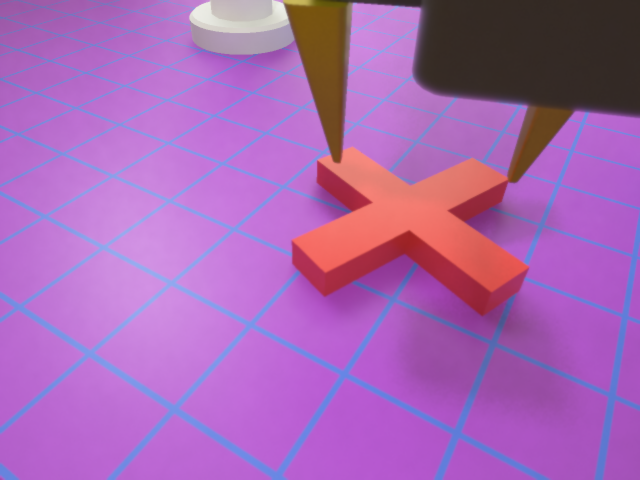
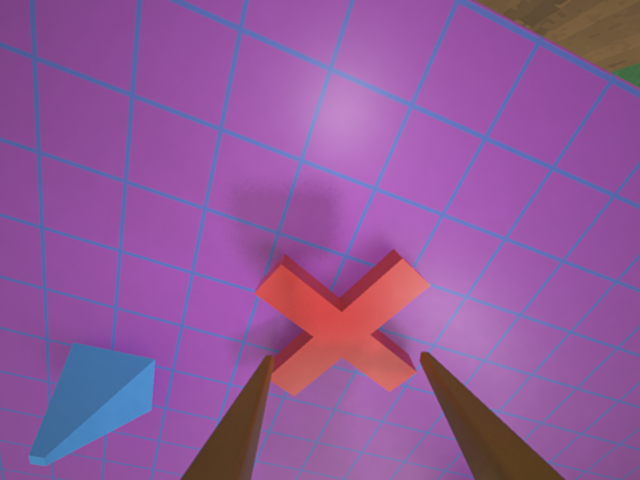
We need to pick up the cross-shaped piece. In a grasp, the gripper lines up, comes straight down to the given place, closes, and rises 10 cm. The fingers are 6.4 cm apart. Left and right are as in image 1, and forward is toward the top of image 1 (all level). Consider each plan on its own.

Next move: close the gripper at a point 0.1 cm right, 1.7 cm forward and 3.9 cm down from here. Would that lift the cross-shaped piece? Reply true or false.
true

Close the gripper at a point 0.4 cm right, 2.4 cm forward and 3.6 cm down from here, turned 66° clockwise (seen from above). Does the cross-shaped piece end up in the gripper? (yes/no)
no

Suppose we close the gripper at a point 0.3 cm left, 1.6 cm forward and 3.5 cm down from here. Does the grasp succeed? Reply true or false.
true

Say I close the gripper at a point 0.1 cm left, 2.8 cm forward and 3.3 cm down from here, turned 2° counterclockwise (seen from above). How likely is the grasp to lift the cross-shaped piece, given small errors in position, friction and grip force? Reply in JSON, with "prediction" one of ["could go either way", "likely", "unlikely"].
{"prediction": "could go either way"}

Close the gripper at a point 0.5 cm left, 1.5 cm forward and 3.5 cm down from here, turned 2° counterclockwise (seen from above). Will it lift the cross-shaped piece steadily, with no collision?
Yes

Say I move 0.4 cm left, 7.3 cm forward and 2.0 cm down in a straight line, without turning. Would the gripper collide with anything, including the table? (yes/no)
no

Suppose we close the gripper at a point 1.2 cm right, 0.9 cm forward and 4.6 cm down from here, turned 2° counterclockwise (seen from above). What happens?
A finger hits the cross-shaped piece on the way in.

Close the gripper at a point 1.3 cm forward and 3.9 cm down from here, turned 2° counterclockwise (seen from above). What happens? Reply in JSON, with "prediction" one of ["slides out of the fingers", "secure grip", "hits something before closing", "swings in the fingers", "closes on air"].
{"prediction": "secure grip"}

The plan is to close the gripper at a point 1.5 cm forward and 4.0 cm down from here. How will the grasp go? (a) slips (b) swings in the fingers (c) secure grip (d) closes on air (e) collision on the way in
c

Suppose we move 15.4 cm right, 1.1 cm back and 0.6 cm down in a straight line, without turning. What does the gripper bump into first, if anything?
Nothing

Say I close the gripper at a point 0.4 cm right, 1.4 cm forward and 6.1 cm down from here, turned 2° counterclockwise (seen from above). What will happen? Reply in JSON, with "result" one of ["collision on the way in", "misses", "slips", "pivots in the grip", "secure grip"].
{"result": "collision on the way in"}
